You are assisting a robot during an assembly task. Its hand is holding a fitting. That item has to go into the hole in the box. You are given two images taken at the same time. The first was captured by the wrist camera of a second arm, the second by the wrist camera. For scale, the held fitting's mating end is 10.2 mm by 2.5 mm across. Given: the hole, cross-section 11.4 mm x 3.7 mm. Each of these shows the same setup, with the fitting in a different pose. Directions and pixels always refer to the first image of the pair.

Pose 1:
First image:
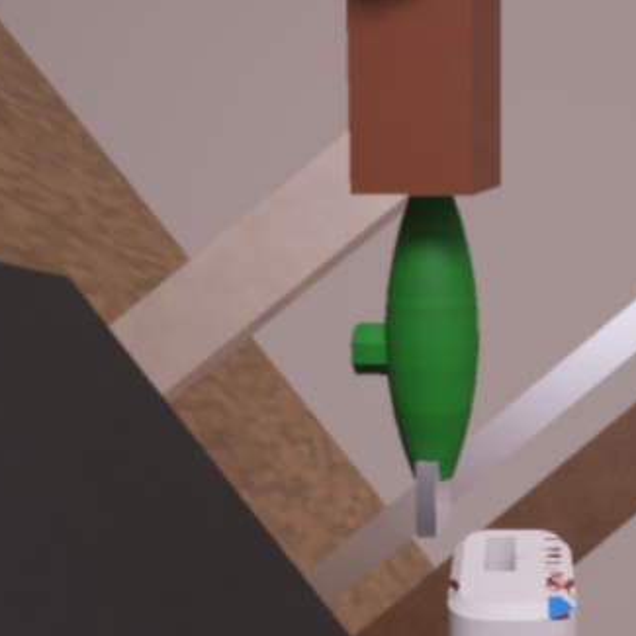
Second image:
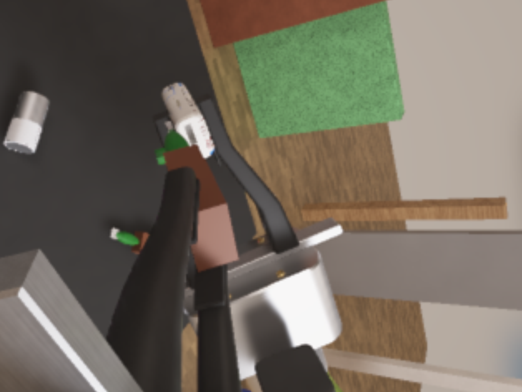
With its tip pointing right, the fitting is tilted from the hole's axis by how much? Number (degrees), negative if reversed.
0
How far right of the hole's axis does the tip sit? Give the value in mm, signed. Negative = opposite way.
-8
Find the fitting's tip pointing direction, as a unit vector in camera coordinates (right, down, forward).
[-0.01, 0.99, 0.15]

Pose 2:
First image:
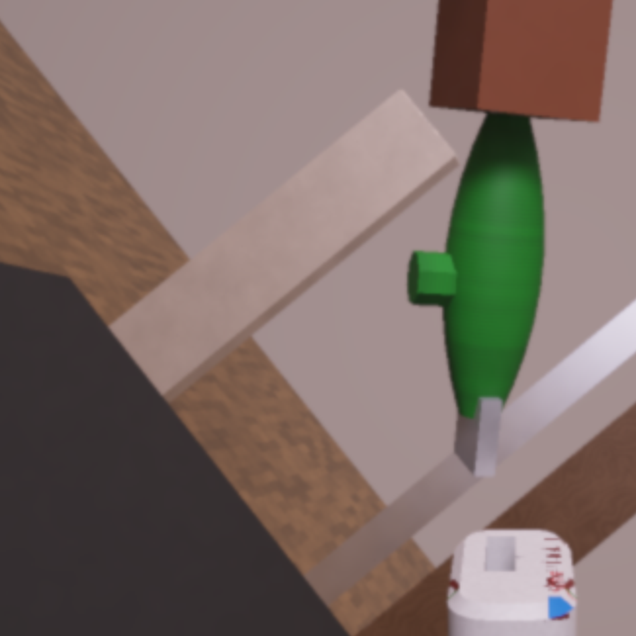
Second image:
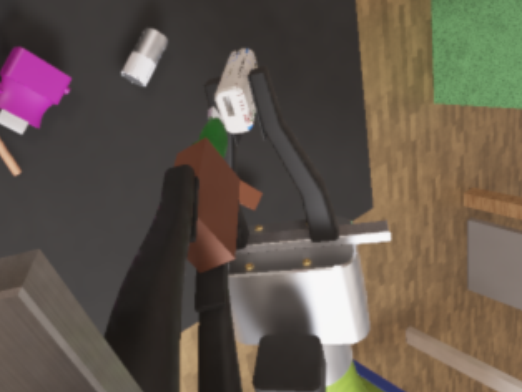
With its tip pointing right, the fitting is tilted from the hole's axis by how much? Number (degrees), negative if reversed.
-6
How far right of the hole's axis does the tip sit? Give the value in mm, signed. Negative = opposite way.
-3
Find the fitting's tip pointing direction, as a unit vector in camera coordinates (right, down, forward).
[-0.11, 0.98, 0.14]

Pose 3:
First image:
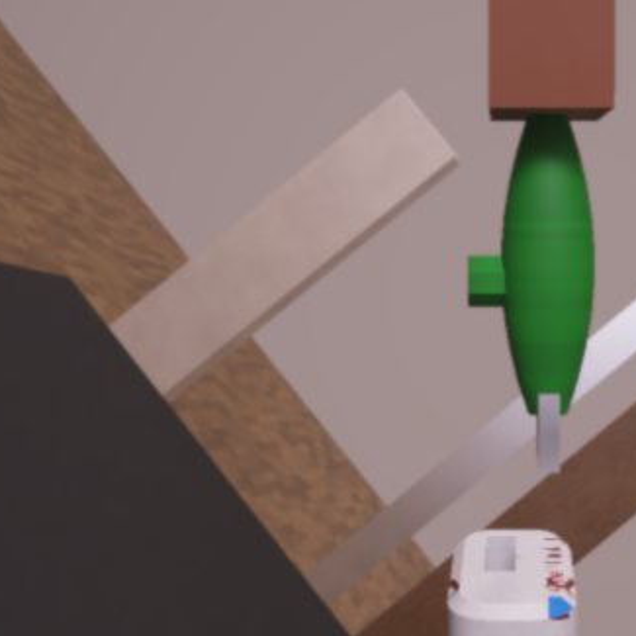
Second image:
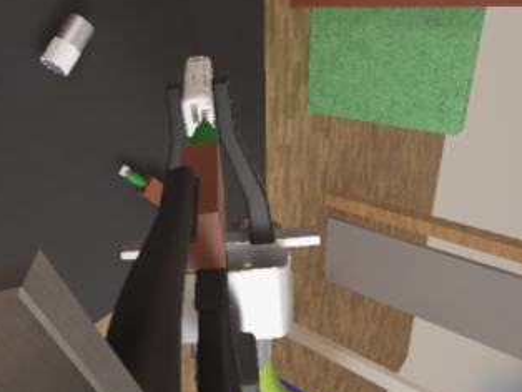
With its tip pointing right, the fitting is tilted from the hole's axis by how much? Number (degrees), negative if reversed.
0
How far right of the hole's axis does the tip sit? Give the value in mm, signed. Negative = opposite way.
6
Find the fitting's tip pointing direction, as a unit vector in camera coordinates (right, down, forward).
[0.00, 1.00, 0.09]

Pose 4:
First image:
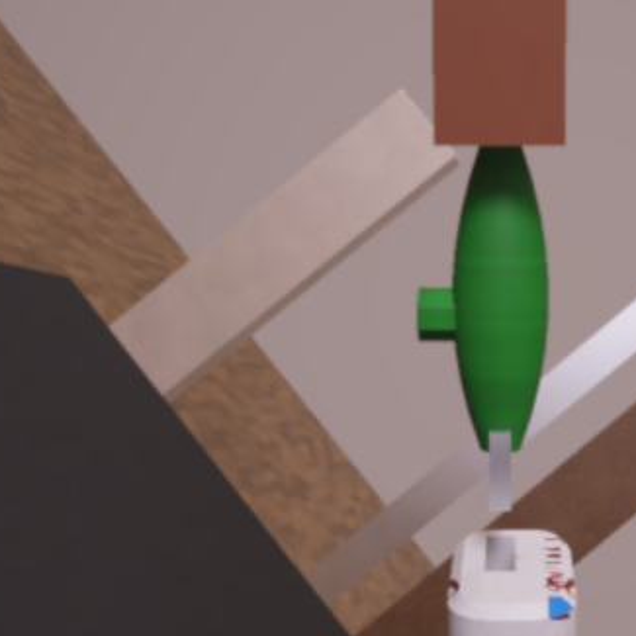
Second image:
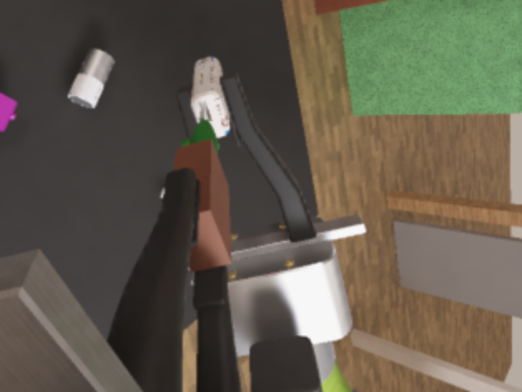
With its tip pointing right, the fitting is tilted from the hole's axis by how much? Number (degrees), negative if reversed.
0
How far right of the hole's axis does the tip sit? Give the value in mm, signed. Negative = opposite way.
0
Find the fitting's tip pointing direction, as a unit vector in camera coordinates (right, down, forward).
[-0.01, 0.99, 0.15]

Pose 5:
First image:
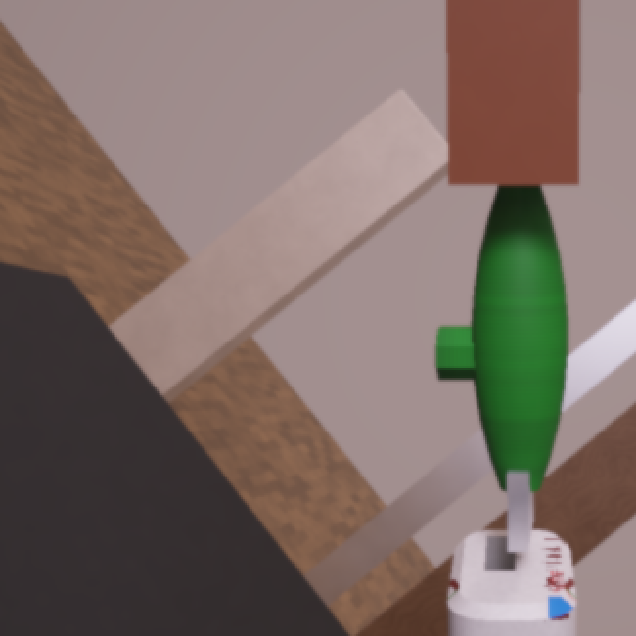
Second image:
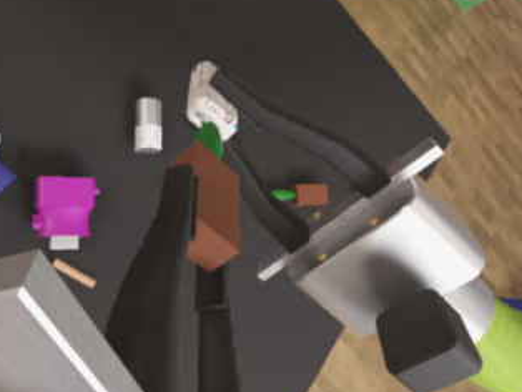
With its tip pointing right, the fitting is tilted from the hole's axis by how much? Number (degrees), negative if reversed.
0
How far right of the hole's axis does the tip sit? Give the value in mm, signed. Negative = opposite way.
2
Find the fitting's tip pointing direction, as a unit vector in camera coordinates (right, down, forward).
[0.00, 0.99, 0.12]

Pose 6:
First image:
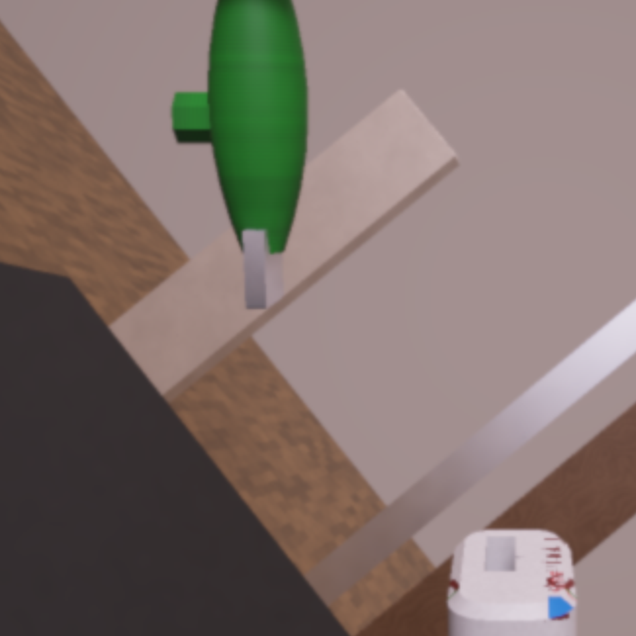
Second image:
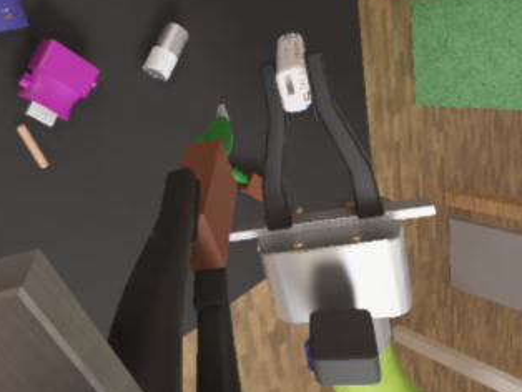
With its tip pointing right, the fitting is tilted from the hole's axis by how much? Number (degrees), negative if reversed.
0
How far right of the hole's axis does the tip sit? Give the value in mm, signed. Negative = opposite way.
-28
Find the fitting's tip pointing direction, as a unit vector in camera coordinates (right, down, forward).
[-0.01, 0.99, 0.15]
